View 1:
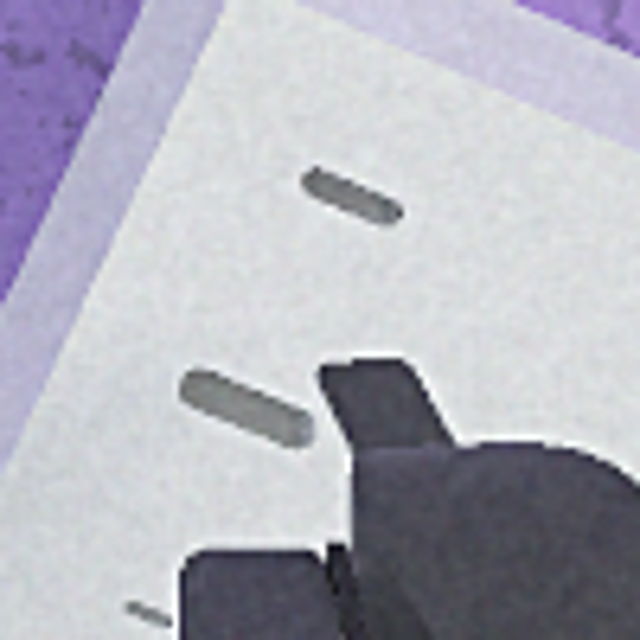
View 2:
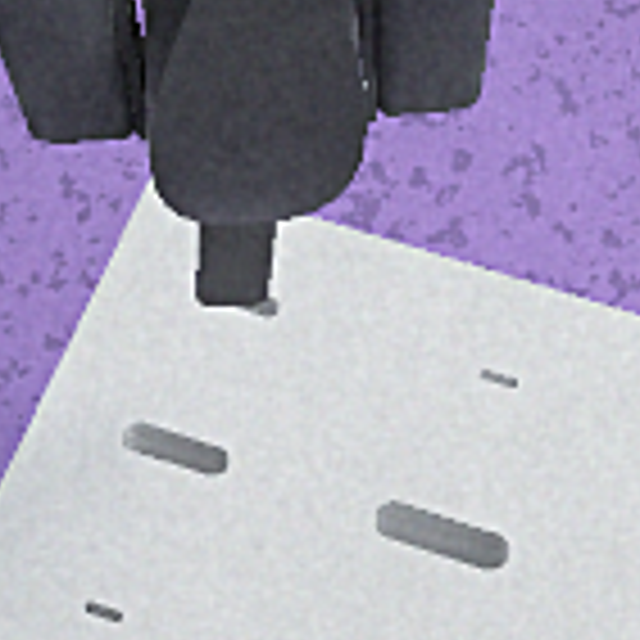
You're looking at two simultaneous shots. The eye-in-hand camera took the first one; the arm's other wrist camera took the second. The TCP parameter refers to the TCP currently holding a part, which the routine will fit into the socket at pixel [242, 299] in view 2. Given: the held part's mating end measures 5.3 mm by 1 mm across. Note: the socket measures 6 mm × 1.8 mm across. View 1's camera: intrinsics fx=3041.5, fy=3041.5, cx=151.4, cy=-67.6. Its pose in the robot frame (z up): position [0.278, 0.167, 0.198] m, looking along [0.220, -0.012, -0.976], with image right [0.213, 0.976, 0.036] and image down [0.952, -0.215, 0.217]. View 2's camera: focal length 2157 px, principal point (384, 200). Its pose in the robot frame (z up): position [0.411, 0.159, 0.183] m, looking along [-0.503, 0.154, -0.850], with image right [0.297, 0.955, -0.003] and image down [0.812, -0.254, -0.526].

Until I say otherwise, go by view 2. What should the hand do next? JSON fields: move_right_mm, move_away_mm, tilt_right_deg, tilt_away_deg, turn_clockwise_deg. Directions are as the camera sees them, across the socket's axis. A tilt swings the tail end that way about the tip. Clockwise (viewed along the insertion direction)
{"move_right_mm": 0.8, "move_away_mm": 5.9, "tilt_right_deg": -6, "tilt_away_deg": 2, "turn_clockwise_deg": 25}

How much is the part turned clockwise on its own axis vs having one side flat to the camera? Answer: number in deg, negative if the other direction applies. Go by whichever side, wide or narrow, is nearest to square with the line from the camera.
-7.4
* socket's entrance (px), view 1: (351, 198)
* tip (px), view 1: (361, 367)
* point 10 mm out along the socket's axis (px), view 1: (371, 256)
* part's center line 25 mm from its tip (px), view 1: (474, 584)
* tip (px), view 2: (231, 301)
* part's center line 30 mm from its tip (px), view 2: (250, 68)
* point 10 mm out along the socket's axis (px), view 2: (234, 232)
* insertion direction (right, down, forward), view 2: [0.00, 0.53, 0.85]
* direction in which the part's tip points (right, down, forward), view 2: [-0.10, 0.50, 0.86]
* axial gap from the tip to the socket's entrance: 10 mm
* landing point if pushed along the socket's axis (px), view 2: (240, 367)
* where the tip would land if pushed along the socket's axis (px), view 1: (342, 300)

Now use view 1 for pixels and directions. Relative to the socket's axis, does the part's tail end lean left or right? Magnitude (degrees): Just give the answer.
right, 4.8°
